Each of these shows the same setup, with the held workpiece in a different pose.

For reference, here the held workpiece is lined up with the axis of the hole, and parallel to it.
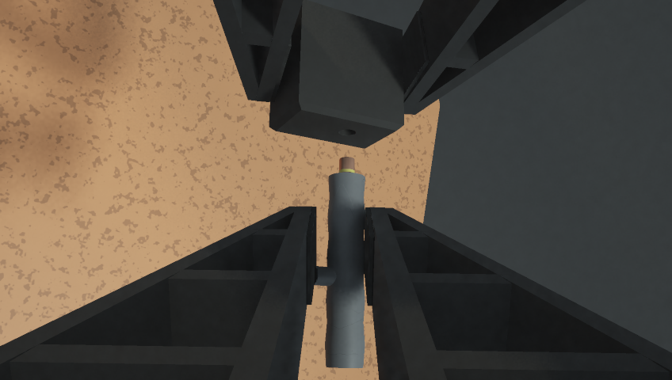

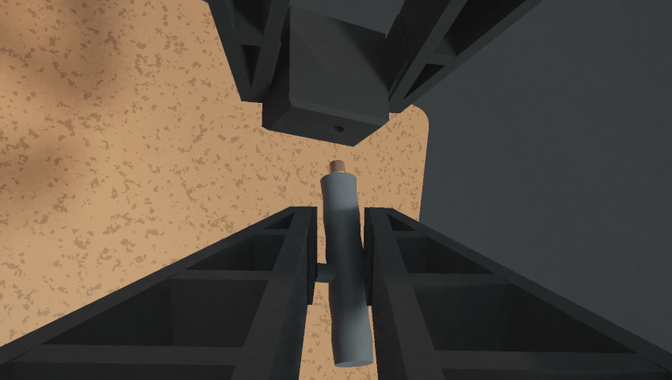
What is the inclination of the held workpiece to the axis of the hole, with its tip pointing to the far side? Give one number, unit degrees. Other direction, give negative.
7

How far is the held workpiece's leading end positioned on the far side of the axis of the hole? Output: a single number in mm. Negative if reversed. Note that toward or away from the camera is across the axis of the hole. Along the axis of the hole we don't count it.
-3.5
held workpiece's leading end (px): [336, 163]
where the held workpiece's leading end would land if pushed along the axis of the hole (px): [336, 123]

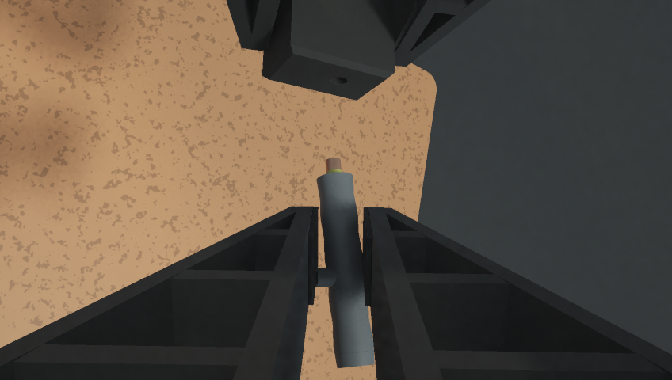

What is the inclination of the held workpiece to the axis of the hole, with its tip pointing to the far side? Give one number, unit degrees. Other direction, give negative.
2

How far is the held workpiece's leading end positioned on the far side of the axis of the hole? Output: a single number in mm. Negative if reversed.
1.5
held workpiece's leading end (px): [332, 160]
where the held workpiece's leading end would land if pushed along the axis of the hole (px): [334, 83]

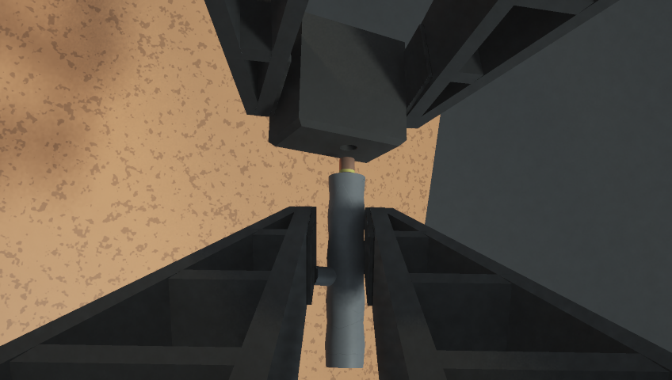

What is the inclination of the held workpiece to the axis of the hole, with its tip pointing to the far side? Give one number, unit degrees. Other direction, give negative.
0

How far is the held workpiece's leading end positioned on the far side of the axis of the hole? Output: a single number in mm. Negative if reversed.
2.0
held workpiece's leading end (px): [347, 159]
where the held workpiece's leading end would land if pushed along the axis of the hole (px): [347, 150]

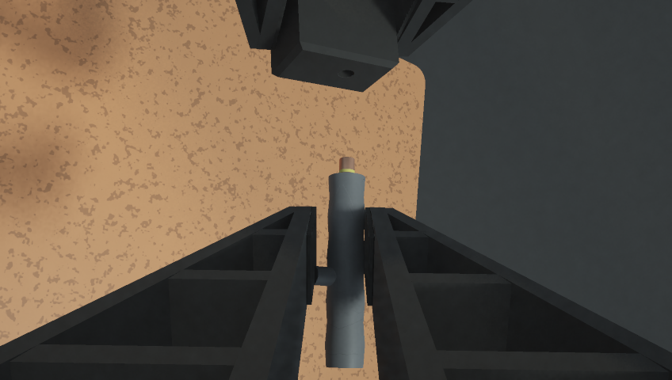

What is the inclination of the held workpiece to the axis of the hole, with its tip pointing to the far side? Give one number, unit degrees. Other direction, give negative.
0

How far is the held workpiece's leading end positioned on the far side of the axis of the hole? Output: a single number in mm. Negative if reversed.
-3.3
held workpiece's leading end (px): [347, 159]
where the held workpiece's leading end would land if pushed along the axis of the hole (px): [341, 68]
